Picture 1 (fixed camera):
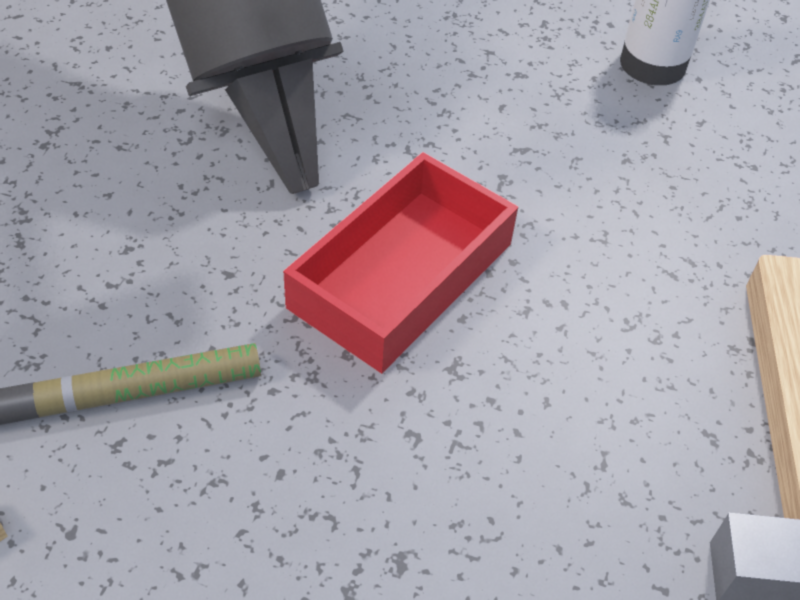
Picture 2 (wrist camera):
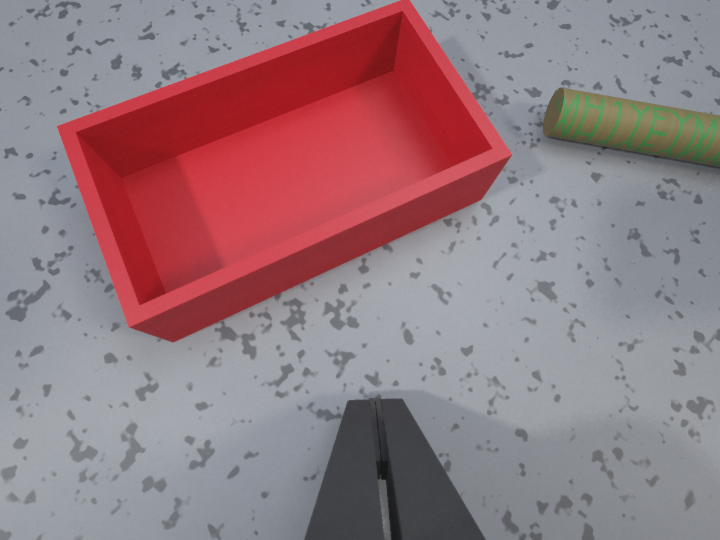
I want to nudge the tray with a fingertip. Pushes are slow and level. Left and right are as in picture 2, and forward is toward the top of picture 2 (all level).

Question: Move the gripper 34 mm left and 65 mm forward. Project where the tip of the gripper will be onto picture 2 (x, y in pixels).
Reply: (265, 197)

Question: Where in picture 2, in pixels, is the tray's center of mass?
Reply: (294, 173)

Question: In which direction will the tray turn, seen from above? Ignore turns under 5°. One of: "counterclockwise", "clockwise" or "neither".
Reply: clockwise
